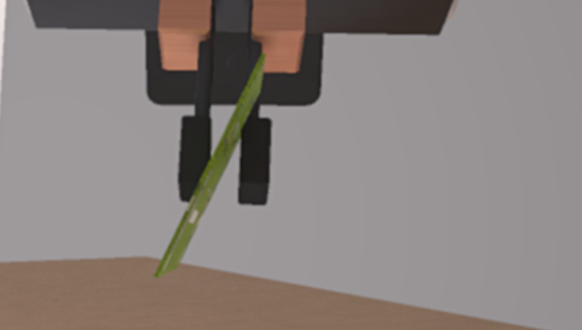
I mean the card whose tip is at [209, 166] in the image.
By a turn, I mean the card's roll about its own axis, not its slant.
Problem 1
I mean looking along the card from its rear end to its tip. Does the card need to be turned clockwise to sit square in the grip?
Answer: yes
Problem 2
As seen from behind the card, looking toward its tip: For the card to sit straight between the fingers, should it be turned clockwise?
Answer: yes
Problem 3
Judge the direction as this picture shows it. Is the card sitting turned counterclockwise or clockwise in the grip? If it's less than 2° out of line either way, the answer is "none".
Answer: clockwise
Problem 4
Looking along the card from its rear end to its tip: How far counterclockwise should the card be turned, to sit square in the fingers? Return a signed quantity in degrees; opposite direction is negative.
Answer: -23.2
